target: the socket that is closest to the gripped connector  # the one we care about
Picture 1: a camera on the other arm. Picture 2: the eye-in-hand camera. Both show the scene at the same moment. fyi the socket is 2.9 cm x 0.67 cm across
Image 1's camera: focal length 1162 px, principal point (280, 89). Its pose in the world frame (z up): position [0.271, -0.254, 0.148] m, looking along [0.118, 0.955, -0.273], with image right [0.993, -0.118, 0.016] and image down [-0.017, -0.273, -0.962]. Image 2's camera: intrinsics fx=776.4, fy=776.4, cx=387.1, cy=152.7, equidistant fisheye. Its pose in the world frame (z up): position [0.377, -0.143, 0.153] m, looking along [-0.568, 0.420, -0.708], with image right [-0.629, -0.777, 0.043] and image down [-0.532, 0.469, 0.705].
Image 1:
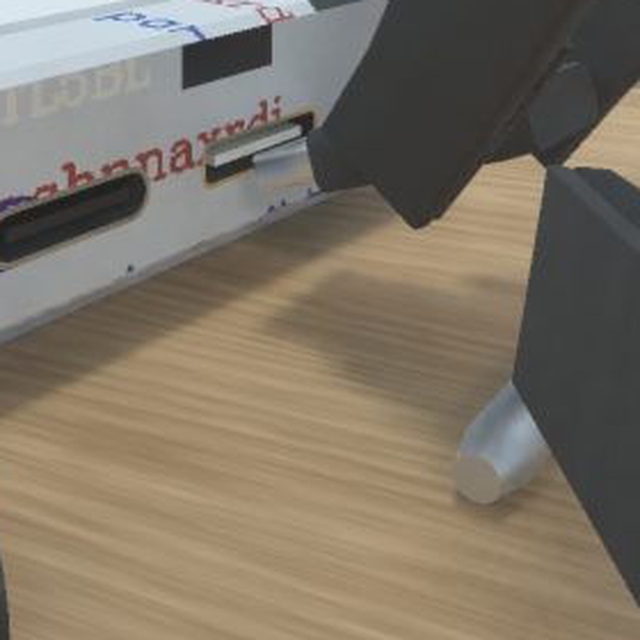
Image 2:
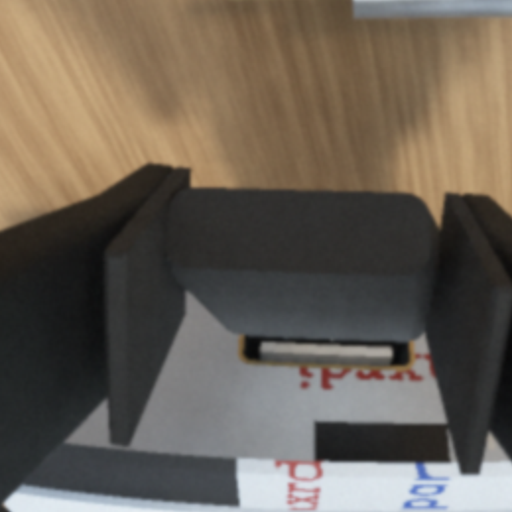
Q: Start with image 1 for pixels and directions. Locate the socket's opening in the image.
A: (262, 146)

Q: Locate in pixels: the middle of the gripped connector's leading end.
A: (301, 157)

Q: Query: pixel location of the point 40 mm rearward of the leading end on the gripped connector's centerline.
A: (519, 112)

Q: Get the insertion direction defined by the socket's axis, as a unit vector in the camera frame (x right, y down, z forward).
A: [-0.77, -0.19, 0.61]

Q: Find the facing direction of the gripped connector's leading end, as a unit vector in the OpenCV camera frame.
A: [-0.81, 0.20, 0.55]

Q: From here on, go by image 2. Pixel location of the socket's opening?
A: (327, 347)

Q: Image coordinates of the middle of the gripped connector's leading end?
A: (330, 321)

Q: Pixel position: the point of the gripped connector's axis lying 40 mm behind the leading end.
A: (303, 249)

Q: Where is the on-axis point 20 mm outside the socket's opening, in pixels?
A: (335, 280)

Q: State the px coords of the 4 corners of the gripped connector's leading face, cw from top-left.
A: (247, 299), (417, 305), (416, 341), (244, 335)

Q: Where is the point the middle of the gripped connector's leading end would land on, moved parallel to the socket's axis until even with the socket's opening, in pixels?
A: (327, 347)

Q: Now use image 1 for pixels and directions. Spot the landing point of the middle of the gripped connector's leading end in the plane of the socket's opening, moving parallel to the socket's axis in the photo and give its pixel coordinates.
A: (262, 146)

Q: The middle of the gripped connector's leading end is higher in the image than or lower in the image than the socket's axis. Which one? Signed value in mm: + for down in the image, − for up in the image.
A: 0.0

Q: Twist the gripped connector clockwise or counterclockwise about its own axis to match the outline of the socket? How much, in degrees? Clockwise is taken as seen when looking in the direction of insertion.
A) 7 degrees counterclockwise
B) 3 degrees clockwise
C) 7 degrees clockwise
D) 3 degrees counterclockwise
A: D
